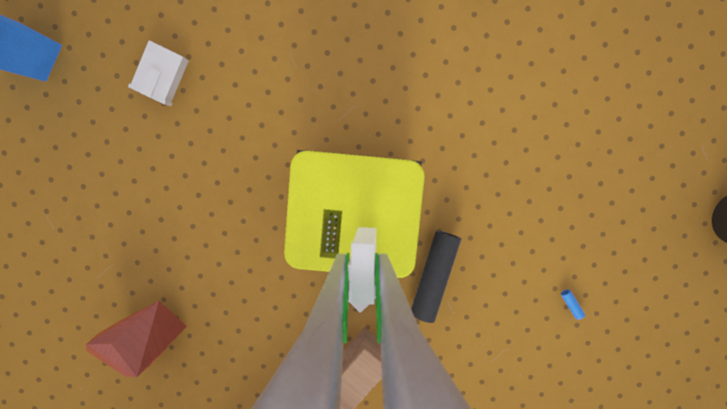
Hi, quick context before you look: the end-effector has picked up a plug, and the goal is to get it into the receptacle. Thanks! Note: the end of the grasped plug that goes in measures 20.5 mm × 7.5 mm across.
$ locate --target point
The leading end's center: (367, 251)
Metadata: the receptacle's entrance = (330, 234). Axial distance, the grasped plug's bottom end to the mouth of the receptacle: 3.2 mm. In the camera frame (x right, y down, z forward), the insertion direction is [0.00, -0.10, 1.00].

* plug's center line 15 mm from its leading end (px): (365, 262)
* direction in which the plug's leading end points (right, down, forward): [0.06, -0.17, 0.98]
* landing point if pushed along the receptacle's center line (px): (367, 249)

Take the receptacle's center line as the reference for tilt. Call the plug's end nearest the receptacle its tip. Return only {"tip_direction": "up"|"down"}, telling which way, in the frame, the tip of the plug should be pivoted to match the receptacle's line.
{"tip_direction": "down"}

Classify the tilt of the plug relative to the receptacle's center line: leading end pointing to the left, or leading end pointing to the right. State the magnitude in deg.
right, 3.7 degrees

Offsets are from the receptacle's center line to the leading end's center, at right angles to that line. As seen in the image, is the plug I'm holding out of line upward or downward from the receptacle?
downward

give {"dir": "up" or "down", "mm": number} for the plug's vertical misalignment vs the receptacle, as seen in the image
{"dir": "down", "mm": 6.8}

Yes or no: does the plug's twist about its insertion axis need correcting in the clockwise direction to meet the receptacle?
Yes

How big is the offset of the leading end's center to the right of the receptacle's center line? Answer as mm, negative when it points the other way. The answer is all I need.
15.5

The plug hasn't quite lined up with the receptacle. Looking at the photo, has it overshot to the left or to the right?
It has overshot to the right.
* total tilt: 5.3 degrees
